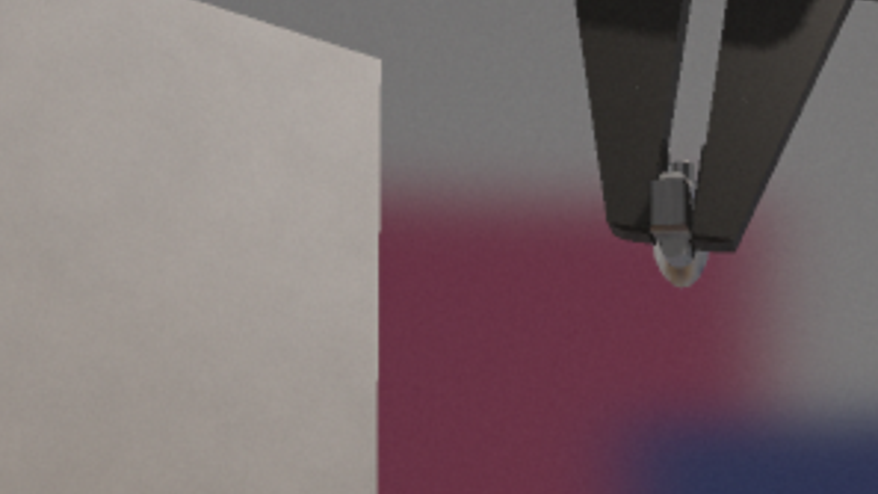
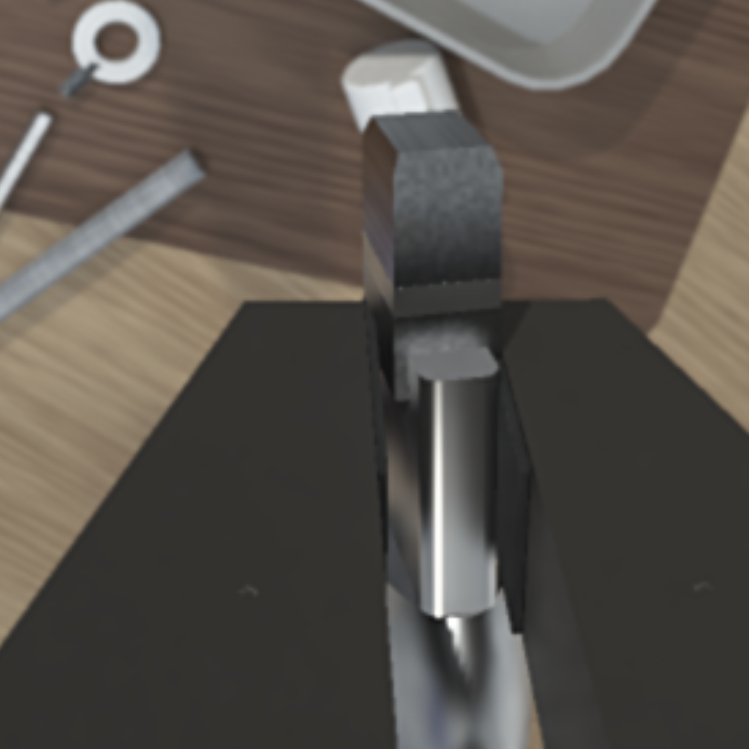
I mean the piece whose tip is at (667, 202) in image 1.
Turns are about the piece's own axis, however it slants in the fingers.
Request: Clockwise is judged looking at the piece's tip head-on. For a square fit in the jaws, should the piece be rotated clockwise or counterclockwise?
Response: clockwise
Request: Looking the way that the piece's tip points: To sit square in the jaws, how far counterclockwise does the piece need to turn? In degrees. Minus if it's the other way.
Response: +9
